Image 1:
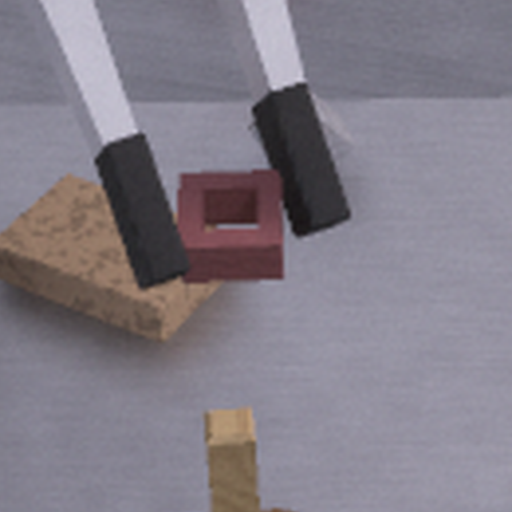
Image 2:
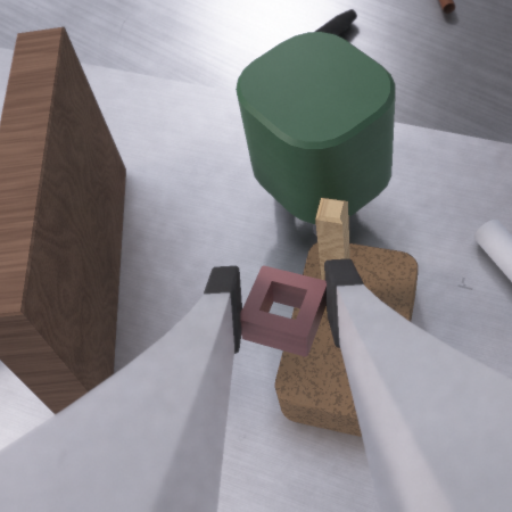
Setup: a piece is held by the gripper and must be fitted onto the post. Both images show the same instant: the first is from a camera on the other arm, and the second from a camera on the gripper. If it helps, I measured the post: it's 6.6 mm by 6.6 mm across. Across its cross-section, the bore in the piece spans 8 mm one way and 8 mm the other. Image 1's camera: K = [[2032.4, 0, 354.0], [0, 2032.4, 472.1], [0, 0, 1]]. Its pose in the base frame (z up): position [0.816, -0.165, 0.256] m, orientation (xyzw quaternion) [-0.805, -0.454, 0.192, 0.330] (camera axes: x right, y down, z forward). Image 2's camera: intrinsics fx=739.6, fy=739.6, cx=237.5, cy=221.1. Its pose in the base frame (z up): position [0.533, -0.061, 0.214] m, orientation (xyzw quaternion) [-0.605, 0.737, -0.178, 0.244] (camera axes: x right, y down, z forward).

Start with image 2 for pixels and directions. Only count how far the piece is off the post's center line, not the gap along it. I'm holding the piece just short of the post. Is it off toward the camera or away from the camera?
It's off toward the camera.

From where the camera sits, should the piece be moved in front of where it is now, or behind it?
behind

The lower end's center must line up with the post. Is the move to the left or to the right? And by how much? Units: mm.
right, 14 mm

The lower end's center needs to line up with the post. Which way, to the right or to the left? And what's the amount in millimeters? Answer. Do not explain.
right, 14 mm

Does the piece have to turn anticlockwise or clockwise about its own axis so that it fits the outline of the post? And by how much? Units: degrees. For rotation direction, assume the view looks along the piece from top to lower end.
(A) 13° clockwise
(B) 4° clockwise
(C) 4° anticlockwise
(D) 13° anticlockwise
C

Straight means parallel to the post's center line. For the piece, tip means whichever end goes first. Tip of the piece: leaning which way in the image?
Left

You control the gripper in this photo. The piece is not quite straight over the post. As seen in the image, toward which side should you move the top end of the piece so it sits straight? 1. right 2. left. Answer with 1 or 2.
2

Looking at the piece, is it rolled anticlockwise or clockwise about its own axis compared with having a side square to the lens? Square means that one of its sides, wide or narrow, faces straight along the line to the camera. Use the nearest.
clockwise

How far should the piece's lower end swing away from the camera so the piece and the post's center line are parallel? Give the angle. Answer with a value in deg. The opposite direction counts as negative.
8

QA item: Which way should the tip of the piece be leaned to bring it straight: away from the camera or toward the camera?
The tip should be leaned 8° away from the camera.

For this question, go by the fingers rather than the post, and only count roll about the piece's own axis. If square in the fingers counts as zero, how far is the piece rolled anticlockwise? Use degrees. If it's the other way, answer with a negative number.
-22
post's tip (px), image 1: (228, 421)
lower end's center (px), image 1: (233, 244)
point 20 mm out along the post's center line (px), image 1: (220, 309)
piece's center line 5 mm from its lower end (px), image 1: (230, 221)
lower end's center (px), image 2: (284, 320)
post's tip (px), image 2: (331, 208)
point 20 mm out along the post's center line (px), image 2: (328, 156)
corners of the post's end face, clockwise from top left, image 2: (323, 199), (343, 201), (339, 218), (319, 215)
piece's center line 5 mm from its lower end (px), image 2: (284, 307)
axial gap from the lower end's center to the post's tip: 4 mm
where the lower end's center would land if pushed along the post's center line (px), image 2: (286, 328)
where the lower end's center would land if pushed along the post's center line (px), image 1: (234, 265)

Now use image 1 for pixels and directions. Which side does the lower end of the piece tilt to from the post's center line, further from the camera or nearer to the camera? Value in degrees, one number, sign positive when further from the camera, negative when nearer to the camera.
8

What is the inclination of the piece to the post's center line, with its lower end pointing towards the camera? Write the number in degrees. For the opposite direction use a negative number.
-8
